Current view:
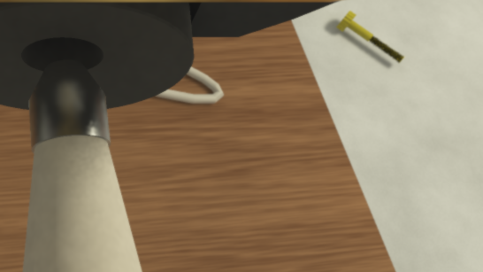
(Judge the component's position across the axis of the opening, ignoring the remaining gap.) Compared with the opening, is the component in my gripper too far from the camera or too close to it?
It's too close to the camera.
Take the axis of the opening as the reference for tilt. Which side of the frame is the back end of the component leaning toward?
Right
